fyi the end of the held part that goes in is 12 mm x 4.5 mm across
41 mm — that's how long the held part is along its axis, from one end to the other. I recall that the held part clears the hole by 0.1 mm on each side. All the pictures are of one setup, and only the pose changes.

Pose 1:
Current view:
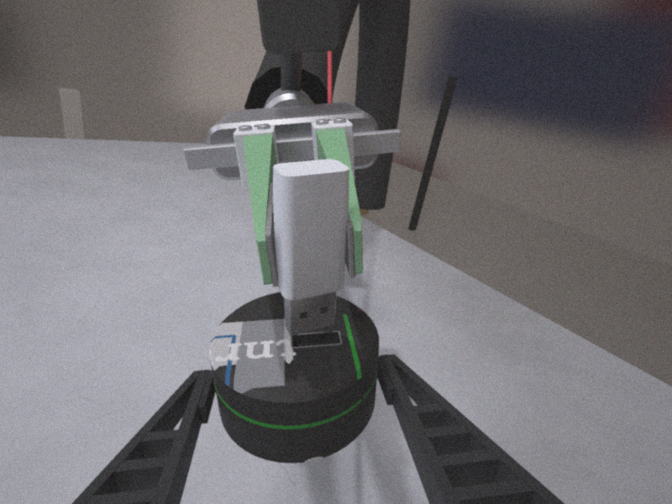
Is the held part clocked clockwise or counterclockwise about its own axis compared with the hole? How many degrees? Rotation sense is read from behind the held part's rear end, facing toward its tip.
17° counterclockwise
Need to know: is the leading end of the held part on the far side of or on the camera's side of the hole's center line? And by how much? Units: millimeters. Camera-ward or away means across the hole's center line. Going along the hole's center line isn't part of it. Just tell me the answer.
0 mm
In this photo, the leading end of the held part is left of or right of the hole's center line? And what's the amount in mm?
1 mm left
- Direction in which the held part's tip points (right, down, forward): [-0.04, 0.87, 0.49]

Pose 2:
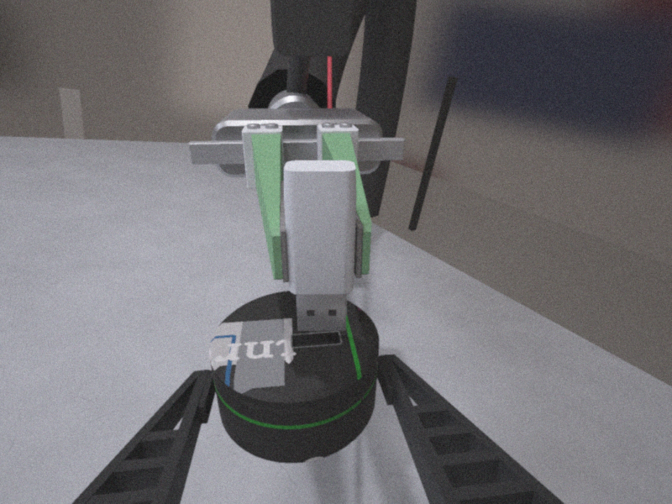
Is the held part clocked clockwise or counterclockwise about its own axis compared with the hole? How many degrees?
6° clockwise
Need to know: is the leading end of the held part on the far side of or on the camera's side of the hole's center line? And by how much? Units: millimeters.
0 mm
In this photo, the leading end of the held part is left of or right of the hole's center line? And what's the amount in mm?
2 mm right
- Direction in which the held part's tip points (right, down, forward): [-0.01, 0.89, 0.45]

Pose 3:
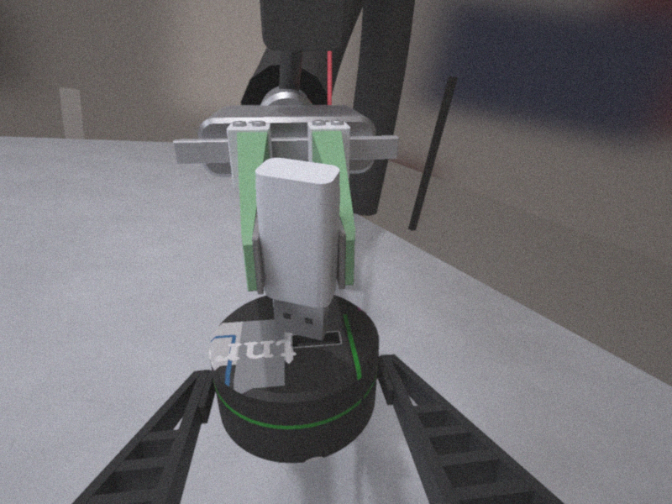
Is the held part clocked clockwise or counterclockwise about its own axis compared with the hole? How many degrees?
22° clockwise
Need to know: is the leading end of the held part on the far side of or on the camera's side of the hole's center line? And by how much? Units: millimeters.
3 mm to the camera's side
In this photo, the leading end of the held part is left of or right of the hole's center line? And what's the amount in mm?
4 mm left
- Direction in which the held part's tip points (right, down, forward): [-0.03, 0.82, 0.57]

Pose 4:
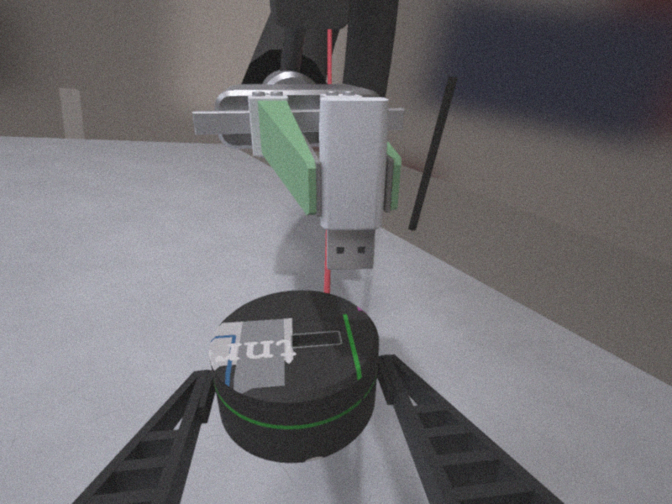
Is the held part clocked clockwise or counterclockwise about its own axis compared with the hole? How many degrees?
5° clockwise
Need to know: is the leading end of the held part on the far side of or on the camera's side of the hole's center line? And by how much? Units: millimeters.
10 mm to the far side
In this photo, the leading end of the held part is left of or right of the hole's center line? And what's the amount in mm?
9 mm right
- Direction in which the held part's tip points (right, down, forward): [0.00, 0.90, 0.44]

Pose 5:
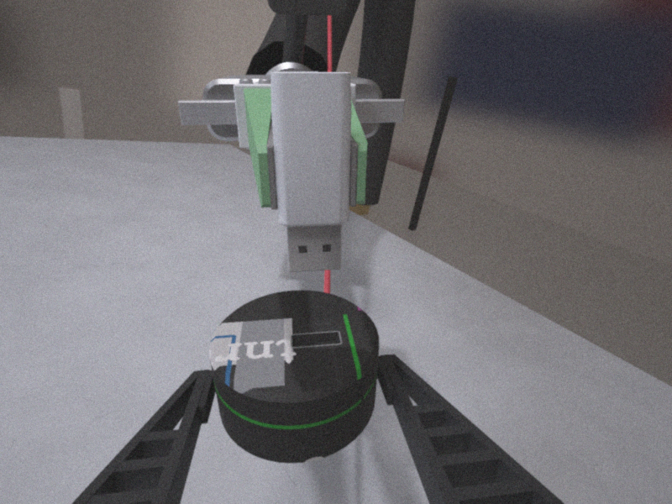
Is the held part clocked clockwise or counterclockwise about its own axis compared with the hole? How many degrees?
0°
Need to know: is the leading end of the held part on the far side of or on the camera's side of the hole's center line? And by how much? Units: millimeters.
0 mm
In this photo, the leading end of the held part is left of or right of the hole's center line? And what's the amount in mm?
0 mm
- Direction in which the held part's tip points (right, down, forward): [0.00, 0.90, 0.44]

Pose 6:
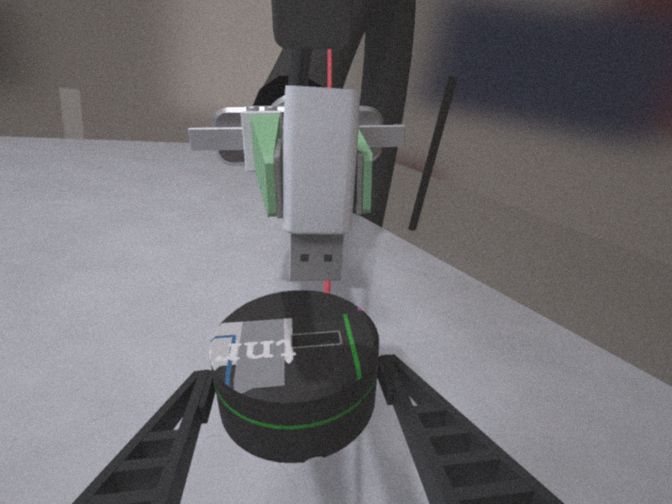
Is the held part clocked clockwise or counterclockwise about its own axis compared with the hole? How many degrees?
1° clockwise
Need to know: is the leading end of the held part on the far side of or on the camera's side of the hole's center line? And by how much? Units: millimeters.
0 mm
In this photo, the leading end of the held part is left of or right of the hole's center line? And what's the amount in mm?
0 mm
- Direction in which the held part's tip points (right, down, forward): [-0.05, 0.94, 0.35]
